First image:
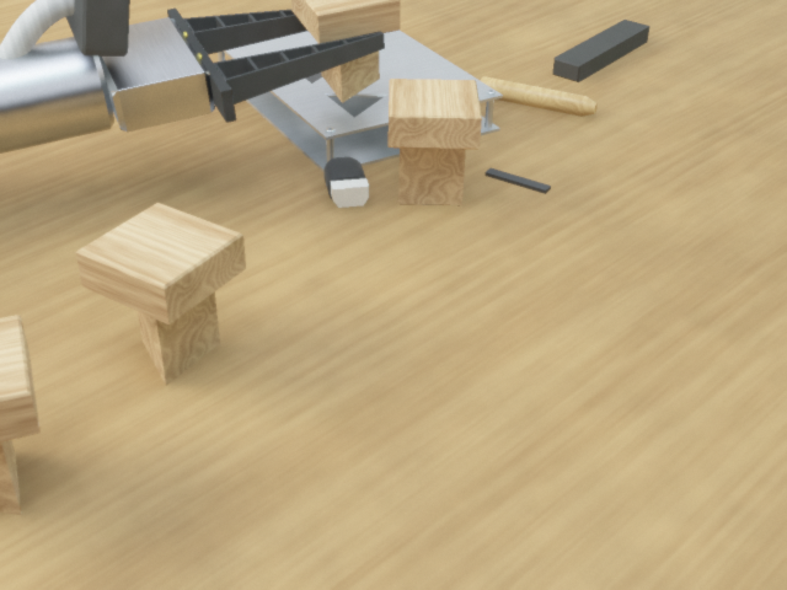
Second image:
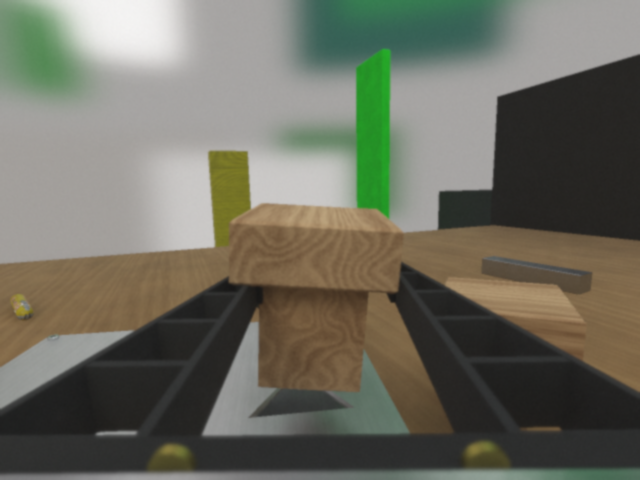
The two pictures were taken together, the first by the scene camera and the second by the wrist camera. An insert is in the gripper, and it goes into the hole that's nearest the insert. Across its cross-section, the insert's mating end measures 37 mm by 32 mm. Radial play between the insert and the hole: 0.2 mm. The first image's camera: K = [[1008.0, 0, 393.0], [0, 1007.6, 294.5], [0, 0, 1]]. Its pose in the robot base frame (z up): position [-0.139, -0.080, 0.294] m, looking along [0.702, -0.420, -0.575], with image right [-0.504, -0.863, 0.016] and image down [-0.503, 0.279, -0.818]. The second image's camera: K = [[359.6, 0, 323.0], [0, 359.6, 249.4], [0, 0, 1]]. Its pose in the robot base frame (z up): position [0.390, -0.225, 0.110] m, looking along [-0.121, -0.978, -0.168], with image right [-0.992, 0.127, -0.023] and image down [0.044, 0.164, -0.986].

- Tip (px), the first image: [348, 86]
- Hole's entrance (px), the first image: [355, 101]
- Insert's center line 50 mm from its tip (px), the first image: [344, 11]
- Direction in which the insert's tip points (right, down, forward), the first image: [0.01, 0.76, 0.65]
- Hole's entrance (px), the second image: [300, 395]
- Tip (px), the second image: [310, 374]
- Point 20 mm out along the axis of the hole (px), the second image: [298, 350]
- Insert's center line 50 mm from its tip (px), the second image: [316, 250]
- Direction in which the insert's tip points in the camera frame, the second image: [-0.06, 0.97, 0.23]
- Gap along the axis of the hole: 12.9 mm
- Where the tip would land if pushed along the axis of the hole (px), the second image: [310, 404]
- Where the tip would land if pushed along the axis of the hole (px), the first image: [348, 106]

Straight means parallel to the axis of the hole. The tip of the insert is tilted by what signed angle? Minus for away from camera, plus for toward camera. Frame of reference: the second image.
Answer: -4°

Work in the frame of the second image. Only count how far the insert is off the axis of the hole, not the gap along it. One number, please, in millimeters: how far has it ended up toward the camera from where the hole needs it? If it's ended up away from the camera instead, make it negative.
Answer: +7.0 mm

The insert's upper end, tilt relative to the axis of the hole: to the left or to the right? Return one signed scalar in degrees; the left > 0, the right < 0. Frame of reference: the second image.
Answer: -4

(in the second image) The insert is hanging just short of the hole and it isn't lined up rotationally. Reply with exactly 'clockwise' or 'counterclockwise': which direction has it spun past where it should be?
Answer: clockwise

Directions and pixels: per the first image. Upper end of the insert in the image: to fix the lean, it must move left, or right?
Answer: right

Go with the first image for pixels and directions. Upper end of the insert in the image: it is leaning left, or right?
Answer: left
